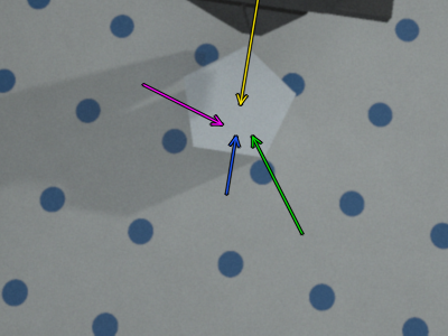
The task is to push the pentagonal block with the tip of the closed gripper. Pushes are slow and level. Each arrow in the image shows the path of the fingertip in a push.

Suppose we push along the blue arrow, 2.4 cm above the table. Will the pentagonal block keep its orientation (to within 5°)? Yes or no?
Yes
